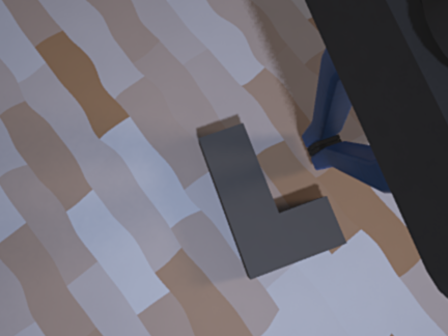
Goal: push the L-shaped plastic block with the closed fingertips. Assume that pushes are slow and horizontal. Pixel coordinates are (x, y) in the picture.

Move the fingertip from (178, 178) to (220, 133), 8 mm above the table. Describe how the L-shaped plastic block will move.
It slides, and turns clockwise by about 20° (seen from above).
